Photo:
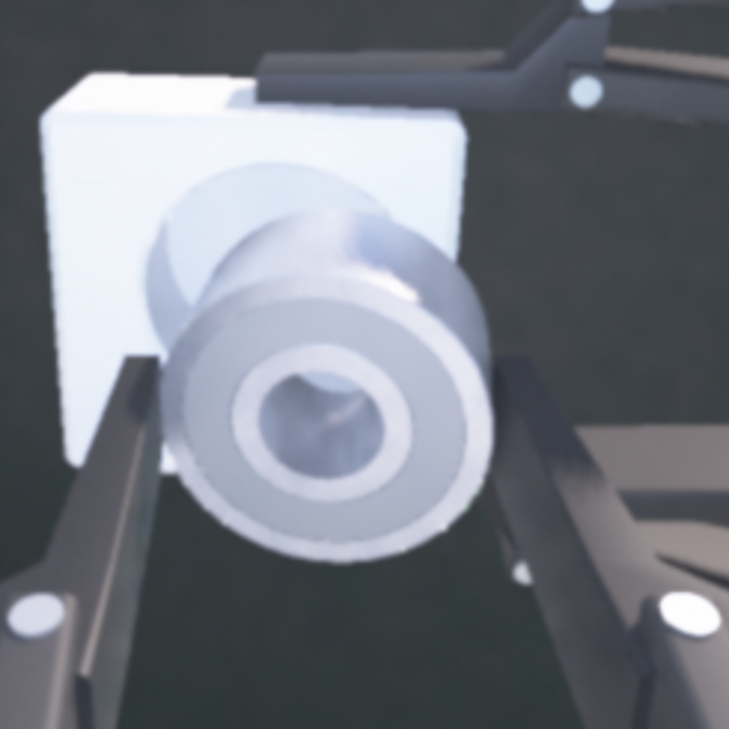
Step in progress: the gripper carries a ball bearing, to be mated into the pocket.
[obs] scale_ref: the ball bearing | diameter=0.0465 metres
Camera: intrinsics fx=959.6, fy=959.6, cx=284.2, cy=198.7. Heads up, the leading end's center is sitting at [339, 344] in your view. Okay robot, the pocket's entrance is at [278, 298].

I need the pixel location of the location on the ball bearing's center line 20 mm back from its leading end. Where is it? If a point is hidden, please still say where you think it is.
[323, 415]
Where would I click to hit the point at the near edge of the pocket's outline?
[290, 169]
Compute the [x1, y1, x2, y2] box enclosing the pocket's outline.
[143, 169, 415, 416]
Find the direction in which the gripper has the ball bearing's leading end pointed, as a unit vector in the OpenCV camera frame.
[0.16, -0.36, 0.92]
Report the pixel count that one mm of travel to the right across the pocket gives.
5.8
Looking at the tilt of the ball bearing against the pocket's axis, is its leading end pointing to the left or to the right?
Right
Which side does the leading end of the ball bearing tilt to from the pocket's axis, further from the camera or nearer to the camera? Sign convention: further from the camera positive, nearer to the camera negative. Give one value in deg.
-2
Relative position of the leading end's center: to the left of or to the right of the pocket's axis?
Right
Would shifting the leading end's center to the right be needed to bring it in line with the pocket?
No
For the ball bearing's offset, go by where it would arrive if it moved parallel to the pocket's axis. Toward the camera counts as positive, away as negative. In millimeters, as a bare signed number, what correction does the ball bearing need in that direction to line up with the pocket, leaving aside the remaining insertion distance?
1.0
